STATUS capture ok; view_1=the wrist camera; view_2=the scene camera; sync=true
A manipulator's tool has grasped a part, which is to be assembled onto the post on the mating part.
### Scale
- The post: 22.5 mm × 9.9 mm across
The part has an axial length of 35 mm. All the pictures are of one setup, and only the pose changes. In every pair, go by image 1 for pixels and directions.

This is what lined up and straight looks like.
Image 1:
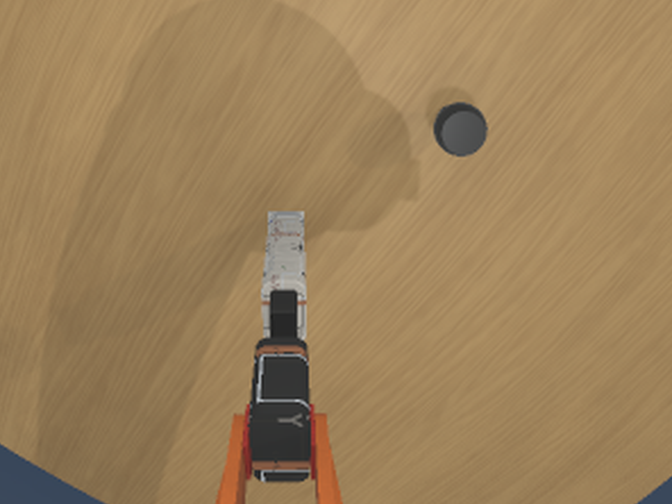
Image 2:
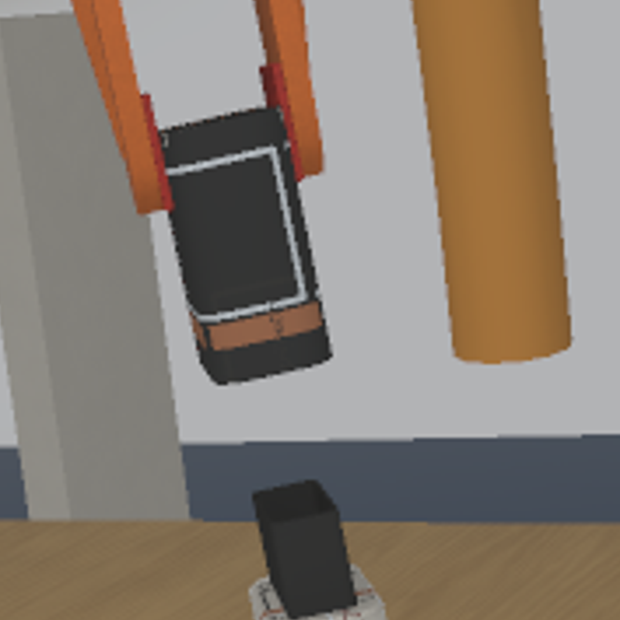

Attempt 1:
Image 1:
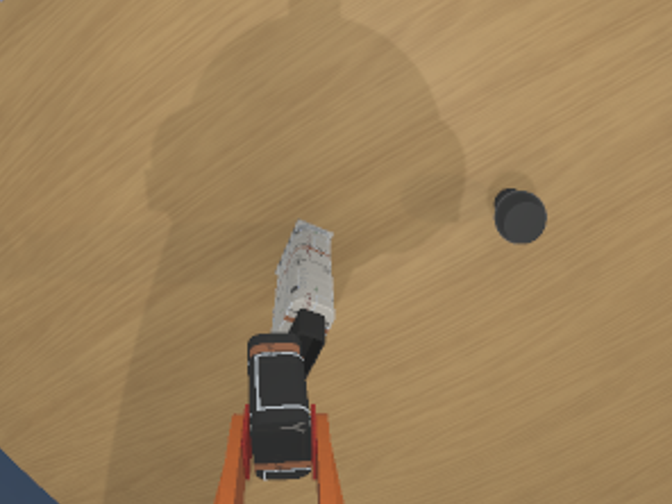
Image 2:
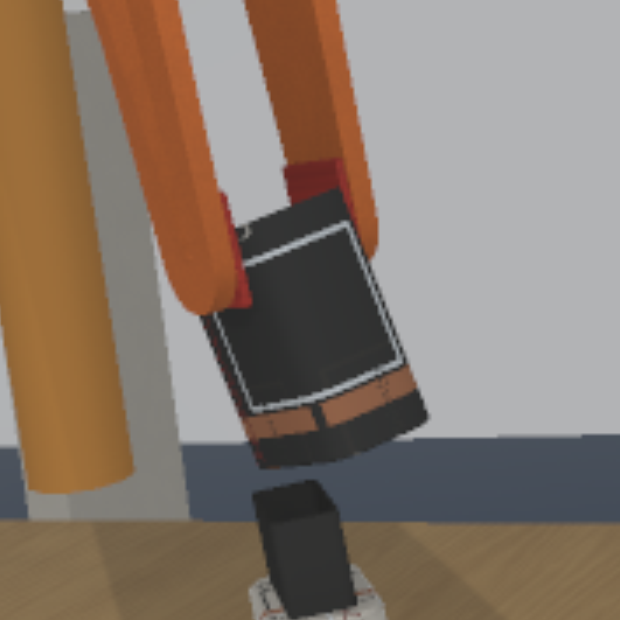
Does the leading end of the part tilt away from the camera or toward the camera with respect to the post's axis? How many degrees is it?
toward, 8 degrees
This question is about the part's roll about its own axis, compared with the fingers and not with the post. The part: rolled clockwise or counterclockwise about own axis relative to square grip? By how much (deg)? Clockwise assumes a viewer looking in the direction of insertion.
0 degrees
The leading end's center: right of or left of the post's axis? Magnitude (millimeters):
left, 8.3 mm
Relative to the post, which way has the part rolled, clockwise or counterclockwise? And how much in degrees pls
counterclockwise, 22 degrees
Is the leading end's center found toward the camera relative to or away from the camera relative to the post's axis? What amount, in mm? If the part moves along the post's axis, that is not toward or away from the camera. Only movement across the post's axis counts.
toward, 2.0 mm

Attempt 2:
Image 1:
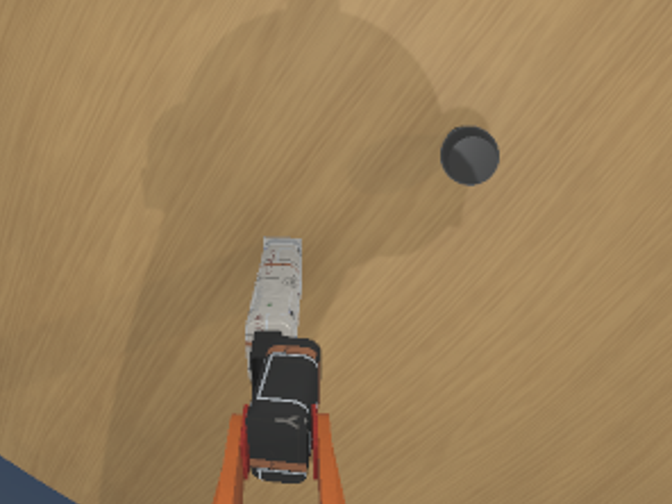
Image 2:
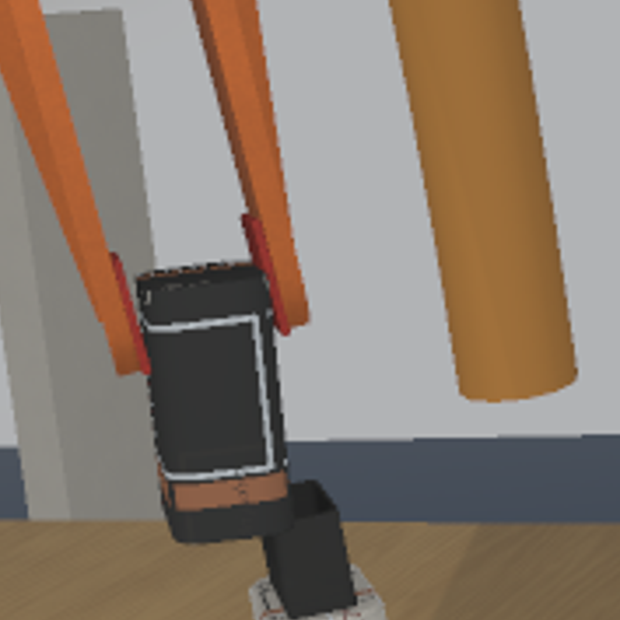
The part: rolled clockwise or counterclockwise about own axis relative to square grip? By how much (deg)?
0 degrees
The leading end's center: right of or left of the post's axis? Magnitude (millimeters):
right, 9.5 mm
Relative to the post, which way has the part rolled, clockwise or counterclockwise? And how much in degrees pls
0 degrees
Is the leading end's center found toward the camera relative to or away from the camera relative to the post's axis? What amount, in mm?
toward, 5.8 mm

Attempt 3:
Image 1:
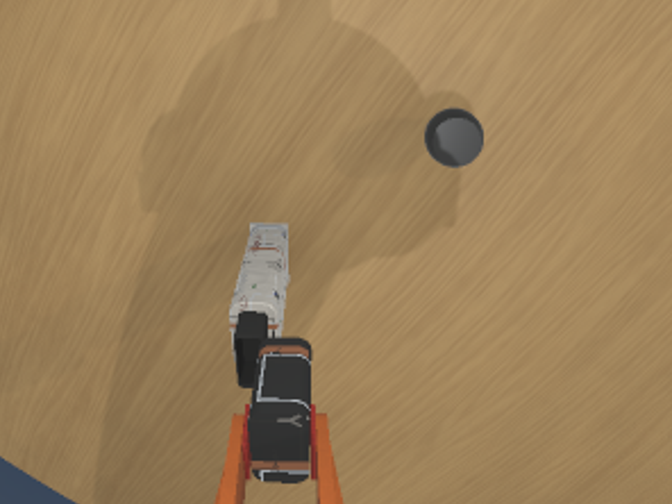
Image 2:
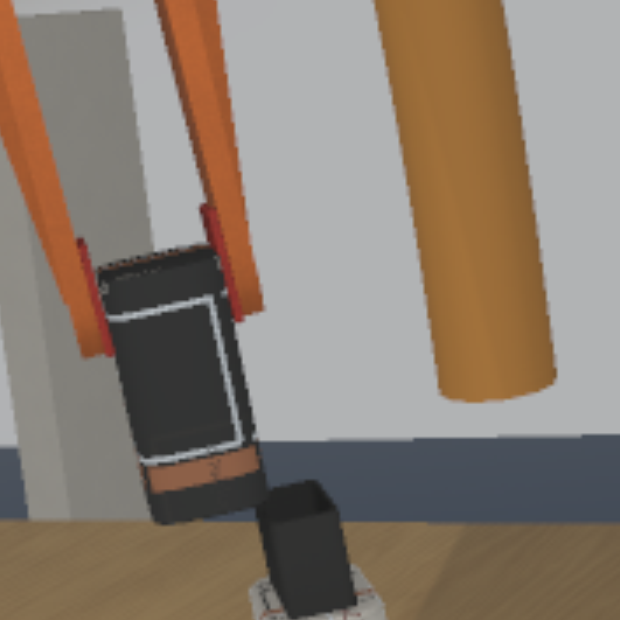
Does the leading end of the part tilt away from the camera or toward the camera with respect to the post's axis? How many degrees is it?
0 degrees
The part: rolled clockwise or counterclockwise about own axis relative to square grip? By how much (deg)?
0 degrees
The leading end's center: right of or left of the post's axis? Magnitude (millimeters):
right, 12.1 mm
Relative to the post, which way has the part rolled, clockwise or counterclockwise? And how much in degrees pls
0 degrees

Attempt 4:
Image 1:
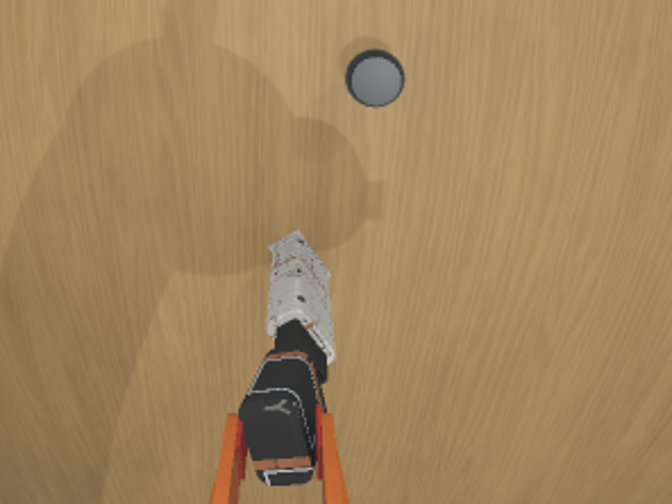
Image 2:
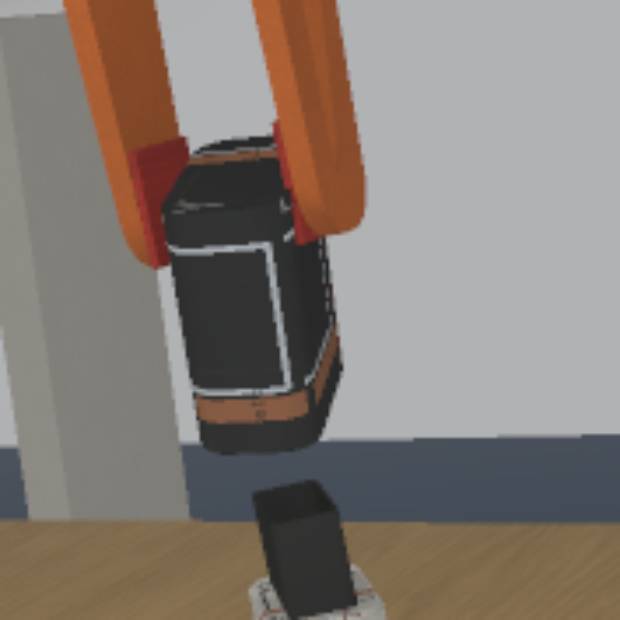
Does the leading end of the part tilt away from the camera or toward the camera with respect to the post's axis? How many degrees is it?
away, 12 degrees
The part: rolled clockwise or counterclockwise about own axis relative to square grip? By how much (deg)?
counterclockwise, 12 degrees
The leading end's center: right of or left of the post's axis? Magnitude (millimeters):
left, 2.0 mm
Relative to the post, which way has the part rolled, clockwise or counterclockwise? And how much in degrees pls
clockwise, 19 degrees
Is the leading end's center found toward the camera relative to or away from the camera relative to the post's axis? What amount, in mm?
toward, 3.7 mm
